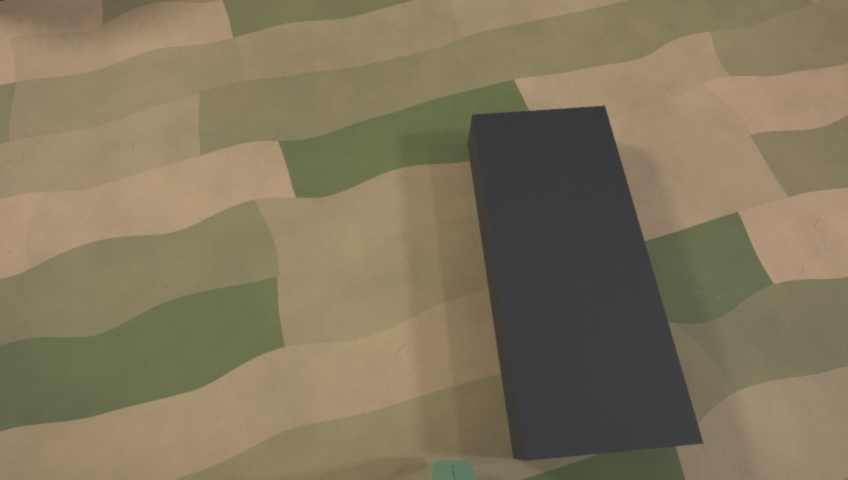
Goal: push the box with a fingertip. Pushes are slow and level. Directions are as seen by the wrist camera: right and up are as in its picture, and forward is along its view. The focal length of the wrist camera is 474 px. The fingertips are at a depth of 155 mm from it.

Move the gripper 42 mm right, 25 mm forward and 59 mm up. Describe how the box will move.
It slides, and turns counterclockwise by about 15° (seen from above).

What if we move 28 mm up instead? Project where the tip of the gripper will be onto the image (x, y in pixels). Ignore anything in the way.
(451, 378)
